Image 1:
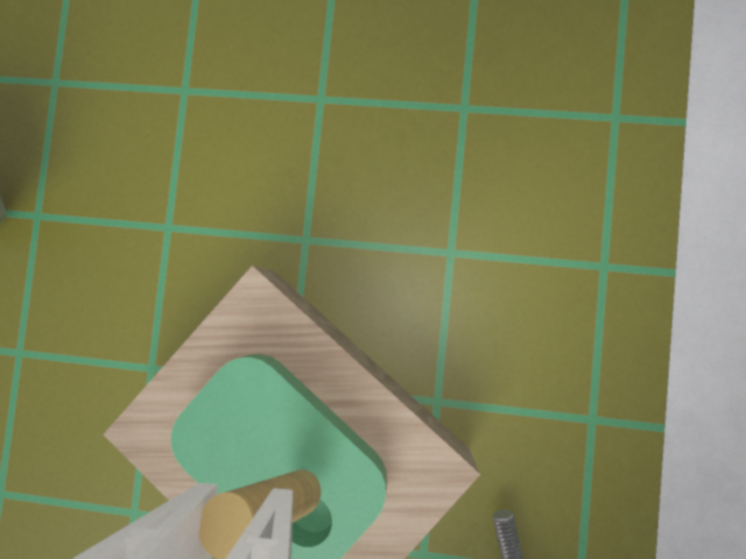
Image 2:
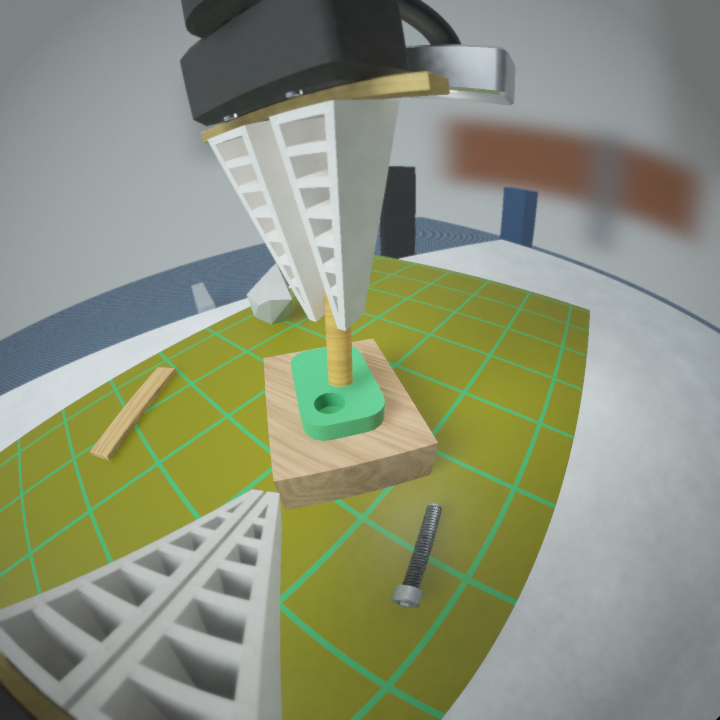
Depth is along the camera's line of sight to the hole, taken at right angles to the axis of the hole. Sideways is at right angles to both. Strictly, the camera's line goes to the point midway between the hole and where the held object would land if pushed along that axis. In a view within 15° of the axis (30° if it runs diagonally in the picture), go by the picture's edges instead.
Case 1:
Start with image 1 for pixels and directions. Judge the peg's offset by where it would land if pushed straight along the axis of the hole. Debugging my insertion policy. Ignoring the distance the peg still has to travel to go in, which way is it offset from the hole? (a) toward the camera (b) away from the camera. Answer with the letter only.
a

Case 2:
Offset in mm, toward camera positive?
9.8 mm

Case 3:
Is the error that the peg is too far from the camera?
No

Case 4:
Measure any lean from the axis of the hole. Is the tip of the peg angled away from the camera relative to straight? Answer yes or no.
yes

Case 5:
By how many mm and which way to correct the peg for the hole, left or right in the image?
5.7 mm right

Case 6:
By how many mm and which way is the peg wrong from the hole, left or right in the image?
5.7 mm left

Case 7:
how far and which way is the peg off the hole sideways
5.7 mm left

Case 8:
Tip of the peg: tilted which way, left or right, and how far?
13° to the right

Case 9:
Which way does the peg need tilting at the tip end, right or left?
Left
